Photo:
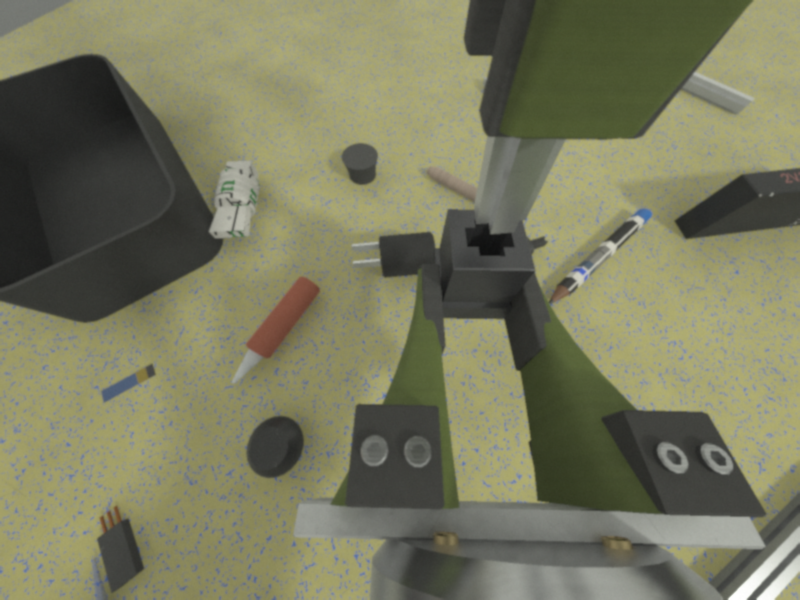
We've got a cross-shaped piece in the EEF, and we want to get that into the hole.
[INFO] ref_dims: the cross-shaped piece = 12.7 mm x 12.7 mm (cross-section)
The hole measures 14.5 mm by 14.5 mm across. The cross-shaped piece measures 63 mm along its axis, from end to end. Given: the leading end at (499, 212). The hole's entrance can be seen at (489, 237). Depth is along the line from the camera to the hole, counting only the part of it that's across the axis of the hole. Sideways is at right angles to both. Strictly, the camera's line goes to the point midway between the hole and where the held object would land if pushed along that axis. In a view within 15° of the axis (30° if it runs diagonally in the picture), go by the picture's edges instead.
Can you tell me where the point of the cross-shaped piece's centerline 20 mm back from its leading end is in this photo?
(520, 150)

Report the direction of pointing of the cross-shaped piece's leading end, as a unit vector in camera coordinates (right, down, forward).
[0.14, 0.33, 0.94]

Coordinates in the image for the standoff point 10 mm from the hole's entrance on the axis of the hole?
(500, 213)

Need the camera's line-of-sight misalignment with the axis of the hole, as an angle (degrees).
44°

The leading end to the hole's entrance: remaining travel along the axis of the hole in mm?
11.5 mm

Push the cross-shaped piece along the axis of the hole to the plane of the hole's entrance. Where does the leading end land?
(486, 240)

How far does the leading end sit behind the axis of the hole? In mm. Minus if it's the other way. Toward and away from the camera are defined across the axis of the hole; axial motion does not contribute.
-1.7

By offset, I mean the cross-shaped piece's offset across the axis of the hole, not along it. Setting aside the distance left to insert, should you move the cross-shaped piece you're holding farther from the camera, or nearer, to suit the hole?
Farther

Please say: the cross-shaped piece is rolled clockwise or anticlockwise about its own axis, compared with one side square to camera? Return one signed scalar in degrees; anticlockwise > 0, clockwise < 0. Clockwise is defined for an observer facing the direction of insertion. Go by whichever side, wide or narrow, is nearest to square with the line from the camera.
21

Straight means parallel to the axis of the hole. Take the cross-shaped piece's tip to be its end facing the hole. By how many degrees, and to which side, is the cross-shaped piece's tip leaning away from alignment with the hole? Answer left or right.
4 degrees, right

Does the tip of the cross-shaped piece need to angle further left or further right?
Further left

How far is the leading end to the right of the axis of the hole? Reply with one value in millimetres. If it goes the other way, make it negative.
-0.2

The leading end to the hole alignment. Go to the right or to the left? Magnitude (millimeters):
Right, 0.2 mm

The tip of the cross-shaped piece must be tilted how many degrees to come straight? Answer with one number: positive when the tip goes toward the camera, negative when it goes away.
+11°

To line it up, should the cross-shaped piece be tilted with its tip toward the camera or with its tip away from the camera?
Tilt it 11° with its tip toward the camera.

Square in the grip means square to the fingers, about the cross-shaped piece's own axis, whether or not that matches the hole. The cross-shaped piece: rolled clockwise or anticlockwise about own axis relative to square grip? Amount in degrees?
Clockwise, 1°

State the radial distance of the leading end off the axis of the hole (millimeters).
1.7 mm
